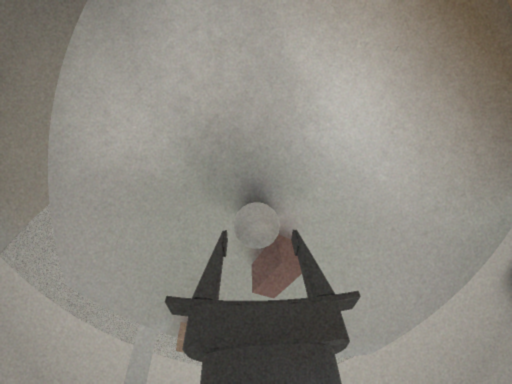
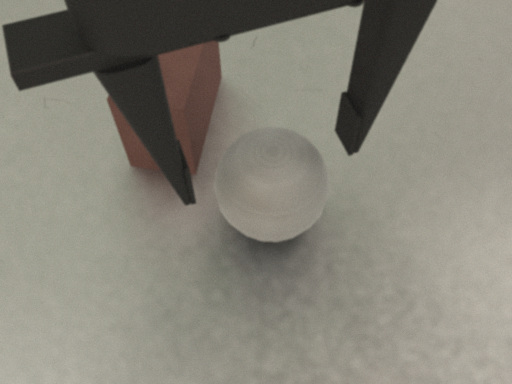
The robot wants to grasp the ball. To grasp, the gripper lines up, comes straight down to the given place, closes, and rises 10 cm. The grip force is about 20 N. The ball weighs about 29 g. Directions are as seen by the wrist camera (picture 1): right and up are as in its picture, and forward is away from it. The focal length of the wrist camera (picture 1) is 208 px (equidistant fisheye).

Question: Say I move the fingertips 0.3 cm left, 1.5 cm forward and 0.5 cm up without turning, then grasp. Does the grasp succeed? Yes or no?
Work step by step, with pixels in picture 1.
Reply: Open fingertips: (226, 227) and (286, 227)
Their height above the table: 2.4 cm
Way in: clear.
The fingers overlap it by 2.1 cm from their tips.
Width at the pads: 4.4 cm
Once gripped, the pads press on it about 10° from head-on.
Weight: about 29 g
Center of mass: (256, 225), 0.1 cm horizontally from the middle of where it's gripped
The pads can hold that.
Answer: Yes

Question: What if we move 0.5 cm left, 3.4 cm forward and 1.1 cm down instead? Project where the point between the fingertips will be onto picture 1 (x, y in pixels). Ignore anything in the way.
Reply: (254, 238)

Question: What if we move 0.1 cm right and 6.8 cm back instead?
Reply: (263, 258)

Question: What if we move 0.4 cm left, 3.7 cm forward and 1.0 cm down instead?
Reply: (255, 237)

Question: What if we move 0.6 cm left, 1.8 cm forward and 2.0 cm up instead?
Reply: (253, 211)

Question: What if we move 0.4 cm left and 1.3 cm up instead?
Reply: (255, 220)

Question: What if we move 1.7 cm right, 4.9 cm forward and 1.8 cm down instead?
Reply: (273, 241)
